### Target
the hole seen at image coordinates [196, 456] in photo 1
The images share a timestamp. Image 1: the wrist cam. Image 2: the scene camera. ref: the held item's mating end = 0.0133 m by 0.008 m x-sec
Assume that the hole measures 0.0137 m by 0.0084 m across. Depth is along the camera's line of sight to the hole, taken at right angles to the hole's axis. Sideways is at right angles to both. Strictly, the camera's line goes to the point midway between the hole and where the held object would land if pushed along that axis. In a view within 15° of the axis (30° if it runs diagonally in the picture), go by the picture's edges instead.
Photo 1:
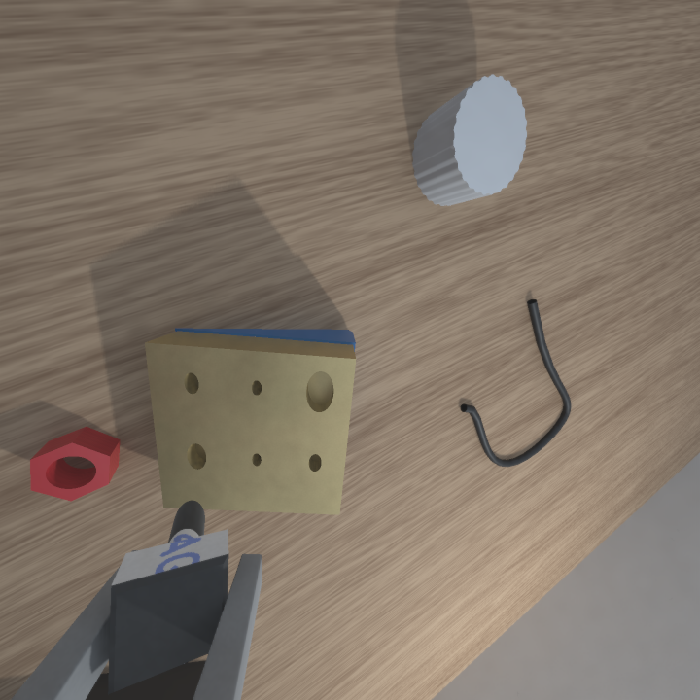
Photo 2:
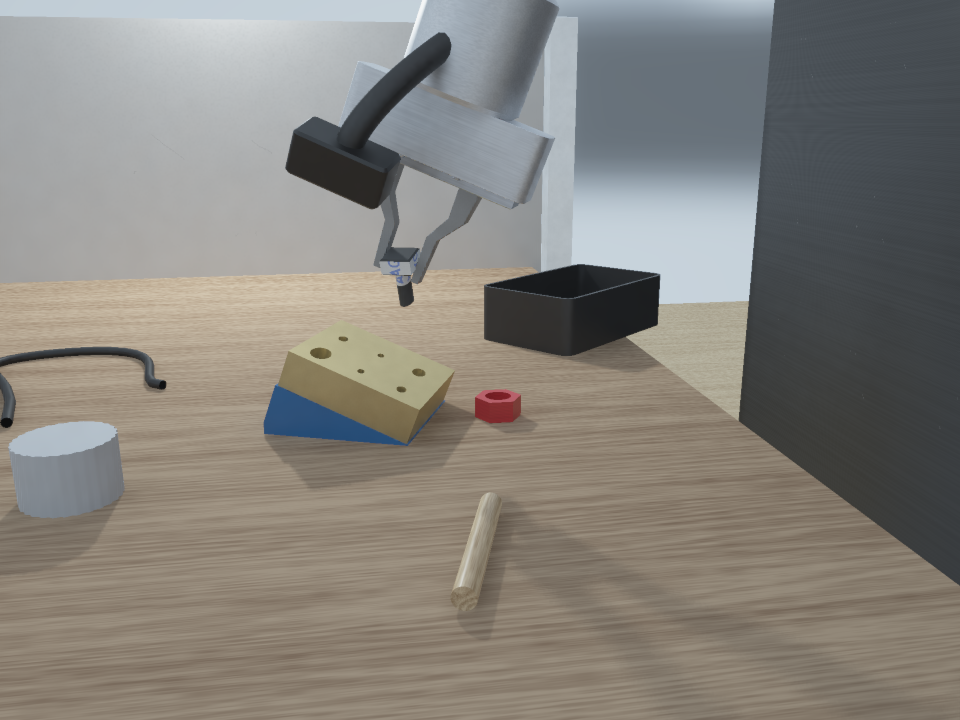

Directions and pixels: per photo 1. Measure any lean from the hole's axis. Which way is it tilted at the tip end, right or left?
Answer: left

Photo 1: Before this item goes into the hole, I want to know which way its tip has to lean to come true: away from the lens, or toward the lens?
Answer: Toward the lens

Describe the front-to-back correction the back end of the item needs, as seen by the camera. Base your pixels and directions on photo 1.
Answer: Leaning away from the camera

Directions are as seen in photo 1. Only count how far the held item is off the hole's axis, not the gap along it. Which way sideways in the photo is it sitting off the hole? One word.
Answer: right

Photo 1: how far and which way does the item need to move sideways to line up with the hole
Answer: 11 mm left

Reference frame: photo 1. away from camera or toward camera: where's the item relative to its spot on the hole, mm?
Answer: toward camera, 20 mm

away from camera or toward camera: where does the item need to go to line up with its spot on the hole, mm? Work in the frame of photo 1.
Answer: away from camera, 20 mm
